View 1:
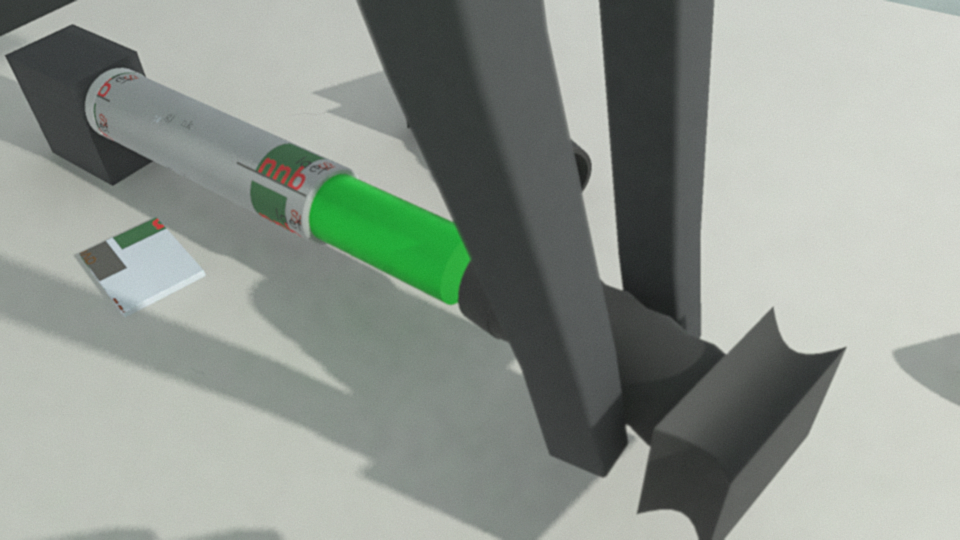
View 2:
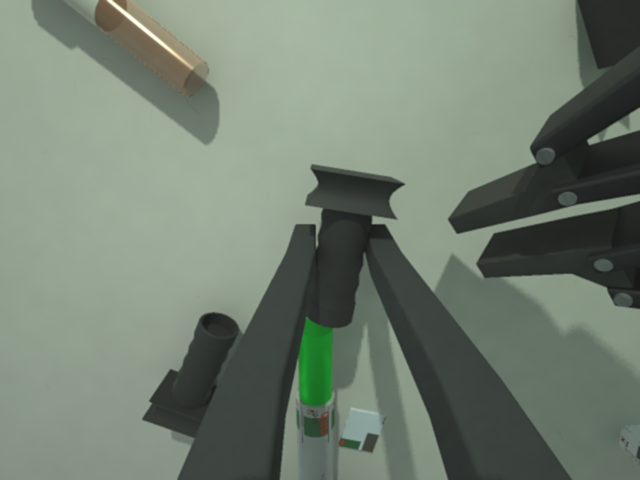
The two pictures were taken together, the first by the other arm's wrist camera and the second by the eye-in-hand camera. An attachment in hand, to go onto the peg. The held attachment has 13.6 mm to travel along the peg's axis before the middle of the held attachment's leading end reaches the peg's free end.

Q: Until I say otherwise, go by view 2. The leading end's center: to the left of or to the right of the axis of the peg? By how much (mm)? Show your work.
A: Leading end at (328, 314), peg at (315, 326)
Gap along the axis ≈ 13.6 mm
Pushed straight on, it lands at (328, 339)
Its miss has a component of 13.2 px to the right
Scale that way ≈ 1.98 px/mm
Offset = 13.2 / 1.98 = 6.7 mm
Final answer: right, 6.7 mm

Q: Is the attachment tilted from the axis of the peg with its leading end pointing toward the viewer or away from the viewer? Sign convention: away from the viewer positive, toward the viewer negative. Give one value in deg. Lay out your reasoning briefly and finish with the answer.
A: Leading end at (328, 314)
50 mm back along its center line: (347, 212)
If it were straight, that would be at (329, 211)
The difference has a component of 0.1 px toward the viewer
At about 0.48 px/mm, that's 0.1 / 0.48 = 0.2 mm
Its tail end leans asin(0.2 / 50) = 0° that way
Final answer: 0

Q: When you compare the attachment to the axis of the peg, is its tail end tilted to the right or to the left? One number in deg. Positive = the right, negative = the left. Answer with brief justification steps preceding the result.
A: Leading end at (328, 314)
50 mm back along its center line: (347, 212)
If it were straight, that would be at (329, 211)
The difference has a component of 18.2 px to the right
At about 2.33 px/mm, that's 18.2 / 2.33 = 7.8 mm
Its tail end leans asin(7.8 / 50) = 9° that way, so its leading end points to the left
Final answer: 9

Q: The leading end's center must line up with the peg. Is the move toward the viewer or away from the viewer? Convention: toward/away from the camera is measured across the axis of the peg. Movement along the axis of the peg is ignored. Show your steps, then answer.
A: View 2: leading end at (328, 314), peg at (315, 326)
View 1: leading end at (494, 272), peg at (464, 269)
Let g be the gap along the axis, d the offset away from view 2's camera, and s the offset to the right in view 2
s ≈ 6.6 mm
In view 2 it looks 5.4 mm out along the axis: 0.85 g + 0.53 d - 0.01 s = 5.4
In view 1 it looks -2.2 mm across the axis (down is positive): 0.63 d + 0.78 s = -2.2
Solving: g = 13.7 mm, d = -11.7 mm
Final answer: away
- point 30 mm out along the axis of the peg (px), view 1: (573, 321)
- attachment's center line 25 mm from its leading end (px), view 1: (585, 331)
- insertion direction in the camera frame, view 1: [-0.81, -0.39, 0.43]
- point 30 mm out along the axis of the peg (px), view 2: (314, 273)
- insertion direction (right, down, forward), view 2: [0.00, 0.96, 0.29]
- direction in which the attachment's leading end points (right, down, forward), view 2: [-0.16, 0.95, 0.29]
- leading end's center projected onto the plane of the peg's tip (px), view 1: (444, 249)
